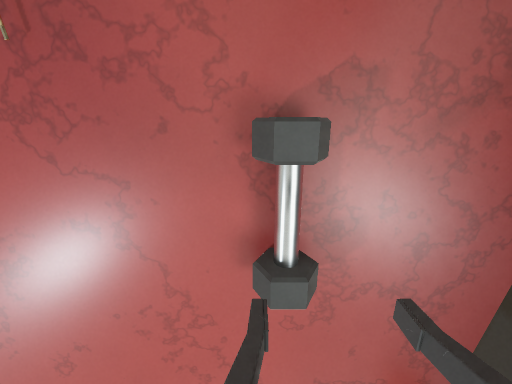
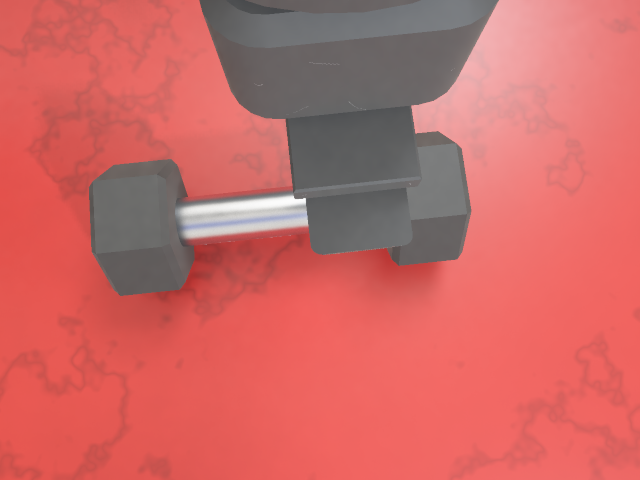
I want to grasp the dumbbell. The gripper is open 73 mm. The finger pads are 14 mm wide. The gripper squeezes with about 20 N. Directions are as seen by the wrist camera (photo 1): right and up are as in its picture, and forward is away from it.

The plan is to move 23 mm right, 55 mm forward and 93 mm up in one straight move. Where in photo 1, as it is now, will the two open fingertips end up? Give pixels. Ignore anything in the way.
(292, 159) and (382, 159)

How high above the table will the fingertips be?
42 mm

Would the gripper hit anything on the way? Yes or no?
Yes
